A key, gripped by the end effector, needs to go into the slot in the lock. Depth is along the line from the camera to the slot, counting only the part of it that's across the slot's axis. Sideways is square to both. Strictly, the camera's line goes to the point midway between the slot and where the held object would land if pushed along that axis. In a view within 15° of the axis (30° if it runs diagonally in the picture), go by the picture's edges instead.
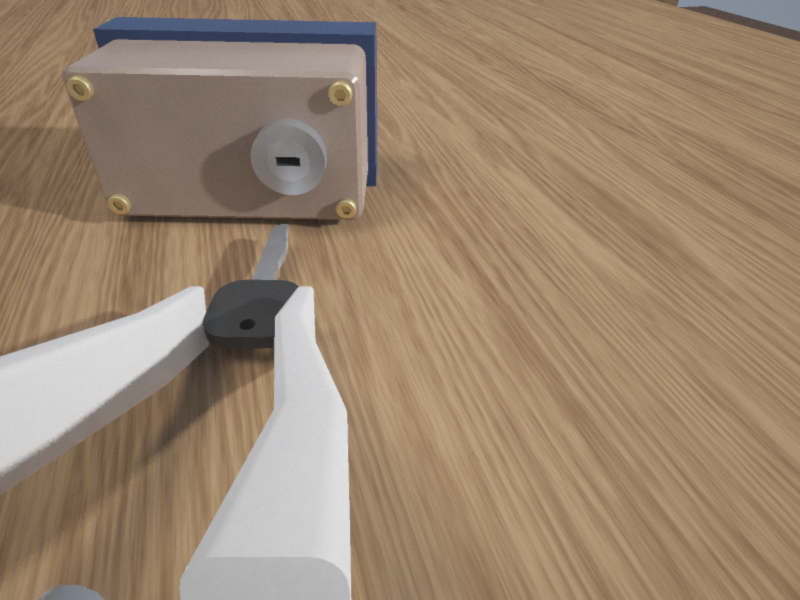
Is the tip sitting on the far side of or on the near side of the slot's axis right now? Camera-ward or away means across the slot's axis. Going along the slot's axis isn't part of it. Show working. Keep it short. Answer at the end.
Tip at (285, 227), slot at (288, 161)
Gap along the axis ≈ 6.2 mm
Pushed straight in, it lands at (288, 217)
Its miss has a component of 52.2 px to the far side
Scale that way ≈ 2.81 px/mm
Offset = 52.2 / 2.81 = 18.6 mm
=> far side

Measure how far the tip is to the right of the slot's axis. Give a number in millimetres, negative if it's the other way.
5.9

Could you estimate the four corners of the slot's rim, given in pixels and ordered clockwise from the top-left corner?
(275, 156), (299, 157), (300, 166), (276, 165)

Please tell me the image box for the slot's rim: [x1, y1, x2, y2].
[275, 156, 300, 166]

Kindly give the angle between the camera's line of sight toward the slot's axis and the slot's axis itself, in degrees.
27
